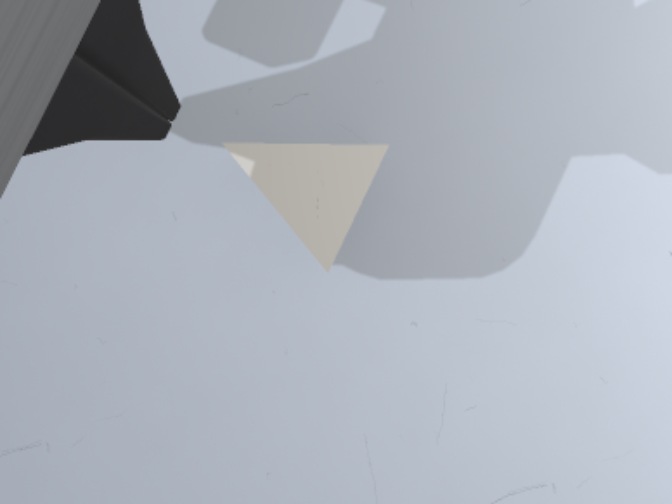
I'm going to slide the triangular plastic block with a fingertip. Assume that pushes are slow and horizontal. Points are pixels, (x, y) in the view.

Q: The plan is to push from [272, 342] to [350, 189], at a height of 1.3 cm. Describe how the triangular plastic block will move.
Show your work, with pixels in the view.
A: In the view, it goes mostly up.
The center of mass is at [311, 188].
The push's line passes right of the center of mass.
Pushing up, right of the center of mass, turns it counterclockwise.
Answer: It slides, and turns counterclockwise by about 65° (seen from above).
